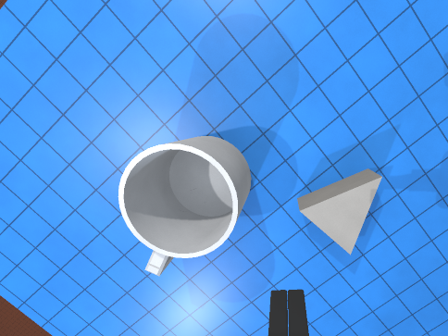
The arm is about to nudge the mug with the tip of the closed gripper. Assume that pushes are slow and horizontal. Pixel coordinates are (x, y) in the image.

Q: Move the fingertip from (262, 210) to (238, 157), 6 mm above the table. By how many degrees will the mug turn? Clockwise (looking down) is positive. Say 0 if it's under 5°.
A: -39
